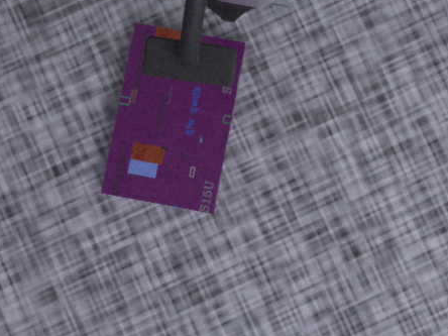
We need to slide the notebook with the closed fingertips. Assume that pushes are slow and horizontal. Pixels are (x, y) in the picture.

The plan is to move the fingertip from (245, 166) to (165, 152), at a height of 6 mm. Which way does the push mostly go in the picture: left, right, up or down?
left

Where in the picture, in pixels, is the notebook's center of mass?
(174, 118)

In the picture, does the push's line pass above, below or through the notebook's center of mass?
Below it

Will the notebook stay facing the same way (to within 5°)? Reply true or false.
false
